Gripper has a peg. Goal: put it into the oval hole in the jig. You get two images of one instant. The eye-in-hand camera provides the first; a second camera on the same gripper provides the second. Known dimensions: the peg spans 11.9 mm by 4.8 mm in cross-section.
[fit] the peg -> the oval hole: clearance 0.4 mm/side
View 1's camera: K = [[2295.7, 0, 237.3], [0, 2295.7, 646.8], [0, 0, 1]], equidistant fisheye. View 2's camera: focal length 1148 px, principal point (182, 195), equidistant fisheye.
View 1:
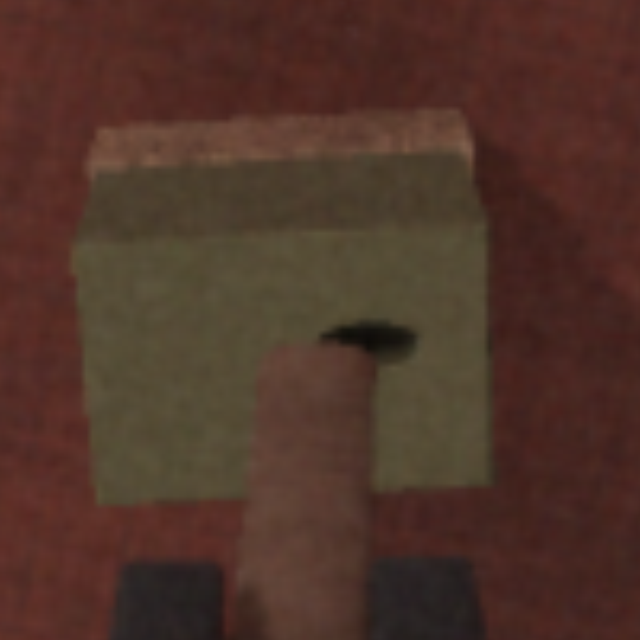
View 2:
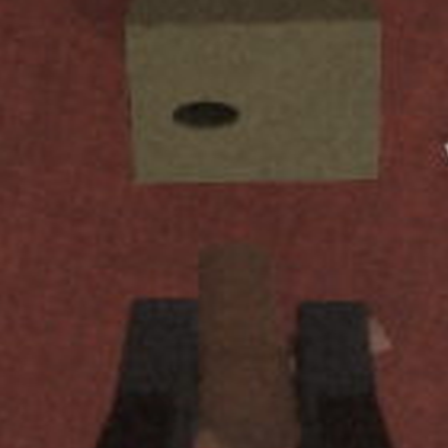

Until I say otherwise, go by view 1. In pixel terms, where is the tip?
(317, 363)
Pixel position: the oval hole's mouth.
(368, 347)
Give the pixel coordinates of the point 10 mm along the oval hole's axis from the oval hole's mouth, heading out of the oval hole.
(371, 374)
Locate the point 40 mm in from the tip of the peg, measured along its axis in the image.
(305, 590)
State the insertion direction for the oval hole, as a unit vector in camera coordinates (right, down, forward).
[0.02, -0.43, 0.90]
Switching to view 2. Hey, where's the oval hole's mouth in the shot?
(204, 115)
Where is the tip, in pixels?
(234, 254)
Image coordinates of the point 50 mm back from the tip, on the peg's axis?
(244, 372)
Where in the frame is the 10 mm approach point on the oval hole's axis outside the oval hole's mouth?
(202, 136)
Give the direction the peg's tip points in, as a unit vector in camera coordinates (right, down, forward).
[0.02, -0.25, 0.97]
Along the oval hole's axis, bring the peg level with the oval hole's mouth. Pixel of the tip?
(237, 164)
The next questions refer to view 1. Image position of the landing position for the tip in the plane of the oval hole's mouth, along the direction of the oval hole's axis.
(312, 264)
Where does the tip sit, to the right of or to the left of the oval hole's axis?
left
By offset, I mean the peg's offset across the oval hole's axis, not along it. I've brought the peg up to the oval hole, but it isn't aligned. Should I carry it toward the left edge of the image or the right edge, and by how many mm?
The right edge, 5.7 mm
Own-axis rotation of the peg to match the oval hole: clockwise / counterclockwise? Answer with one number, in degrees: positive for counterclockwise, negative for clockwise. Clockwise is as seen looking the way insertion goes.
2.0
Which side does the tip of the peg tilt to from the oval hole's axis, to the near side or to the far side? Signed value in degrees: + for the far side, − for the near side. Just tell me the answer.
-11.1
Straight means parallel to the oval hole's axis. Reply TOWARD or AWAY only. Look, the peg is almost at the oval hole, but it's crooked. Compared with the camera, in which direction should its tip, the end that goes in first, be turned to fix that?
AWAY
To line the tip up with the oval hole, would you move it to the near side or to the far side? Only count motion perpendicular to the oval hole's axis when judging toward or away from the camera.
far side
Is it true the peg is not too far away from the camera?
Yes
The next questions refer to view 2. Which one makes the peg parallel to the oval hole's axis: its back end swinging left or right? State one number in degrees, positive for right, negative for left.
-1.8
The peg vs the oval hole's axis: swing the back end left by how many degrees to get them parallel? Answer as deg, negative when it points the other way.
1.8
